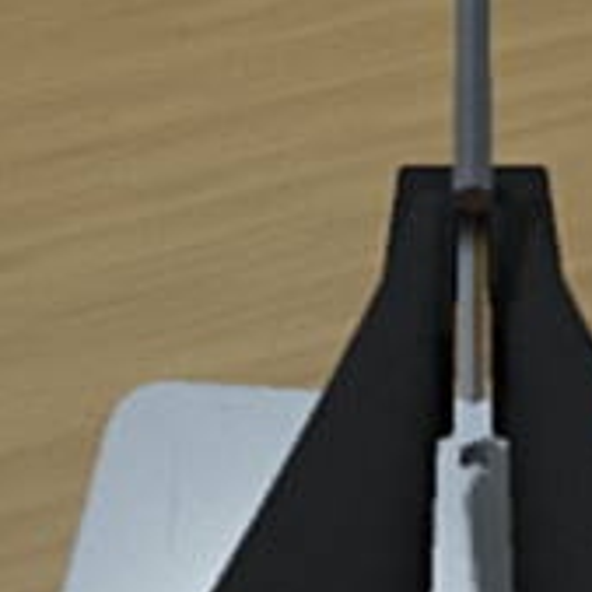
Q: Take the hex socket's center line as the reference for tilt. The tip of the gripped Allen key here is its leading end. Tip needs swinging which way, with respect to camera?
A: Away from the camera.

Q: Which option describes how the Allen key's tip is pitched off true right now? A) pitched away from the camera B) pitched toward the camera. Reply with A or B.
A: B

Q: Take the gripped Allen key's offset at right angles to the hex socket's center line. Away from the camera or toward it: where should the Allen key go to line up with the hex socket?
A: Toward it

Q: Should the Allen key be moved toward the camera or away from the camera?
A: toward the camera

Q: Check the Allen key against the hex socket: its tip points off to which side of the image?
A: Left

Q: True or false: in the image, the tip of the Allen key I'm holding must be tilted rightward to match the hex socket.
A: True
